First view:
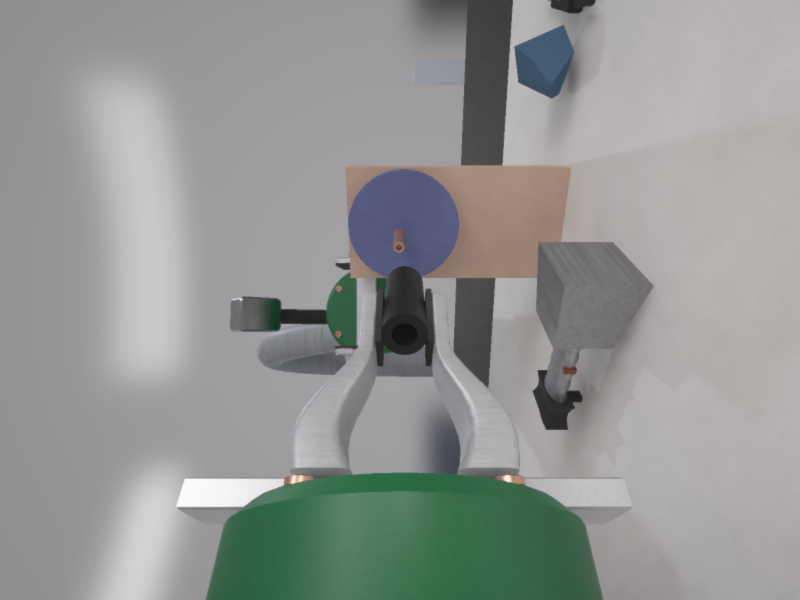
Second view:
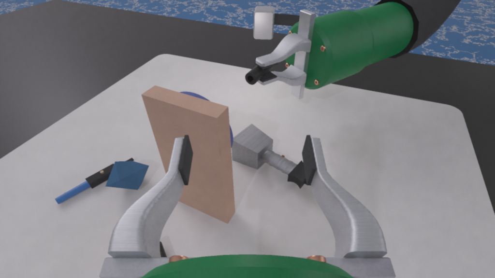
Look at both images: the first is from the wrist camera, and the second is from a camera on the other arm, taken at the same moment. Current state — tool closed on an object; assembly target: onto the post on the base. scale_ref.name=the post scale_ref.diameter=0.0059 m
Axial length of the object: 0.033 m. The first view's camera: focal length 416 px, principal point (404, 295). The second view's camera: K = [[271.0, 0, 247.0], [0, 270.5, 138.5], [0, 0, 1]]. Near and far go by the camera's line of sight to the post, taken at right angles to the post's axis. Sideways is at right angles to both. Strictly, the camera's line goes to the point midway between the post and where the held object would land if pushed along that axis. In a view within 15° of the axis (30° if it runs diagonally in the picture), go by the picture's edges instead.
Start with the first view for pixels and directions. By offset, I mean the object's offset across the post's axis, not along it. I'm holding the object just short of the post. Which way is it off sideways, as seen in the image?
Right.
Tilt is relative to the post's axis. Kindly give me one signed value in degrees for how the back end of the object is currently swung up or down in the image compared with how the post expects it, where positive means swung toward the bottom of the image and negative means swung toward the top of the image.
+3°
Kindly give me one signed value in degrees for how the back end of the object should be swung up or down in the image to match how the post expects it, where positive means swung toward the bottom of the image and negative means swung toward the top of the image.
-3°
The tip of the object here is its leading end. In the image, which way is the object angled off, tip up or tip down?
Tip up
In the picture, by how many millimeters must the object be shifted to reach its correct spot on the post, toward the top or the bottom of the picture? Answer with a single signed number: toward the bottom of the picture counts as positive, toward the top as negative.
+2.1 mm
